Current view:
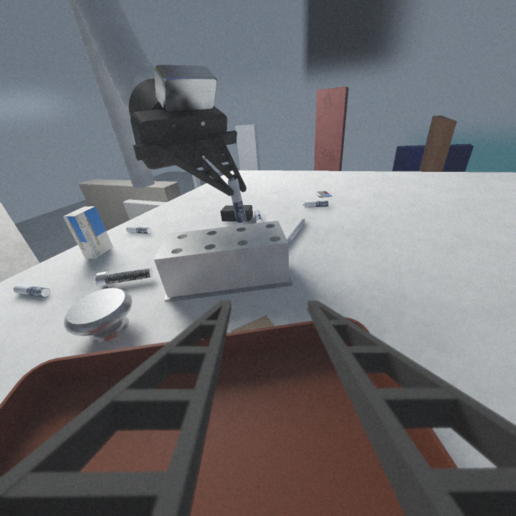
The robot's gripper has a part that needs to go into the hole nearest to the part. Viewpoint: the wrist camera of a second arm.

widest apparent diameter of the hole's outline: 10 px
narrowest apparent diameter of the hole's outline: 4 px
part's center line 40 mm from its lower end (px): (233, 183)
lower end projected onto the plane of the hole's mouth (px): (242, 230)
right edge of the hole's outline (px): (246, 228)
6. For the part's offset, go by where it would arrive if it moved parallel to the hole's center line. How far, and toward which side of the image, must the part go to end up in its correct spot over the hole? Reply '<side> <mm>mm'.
left 1.8mm
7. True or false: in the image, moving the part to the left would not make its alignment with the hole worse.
True
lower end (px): (241, 221)
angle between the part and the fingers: 61°
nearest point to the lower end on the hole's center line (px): (239, 220)
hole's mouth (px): (241, 229)
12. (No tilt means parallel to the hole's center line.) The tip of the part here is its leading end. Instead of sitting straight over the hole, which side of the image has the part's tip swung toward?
Right
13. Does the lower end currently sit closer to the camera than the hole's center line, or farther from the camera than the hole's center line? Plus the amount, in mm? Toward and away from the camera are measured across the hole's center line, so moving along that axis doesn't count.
Unclear from this view: probably between 13.0 mm closer and 1.0 mm closer. I'd look again from closer, or from another side.
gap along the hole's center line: 10.9 mm
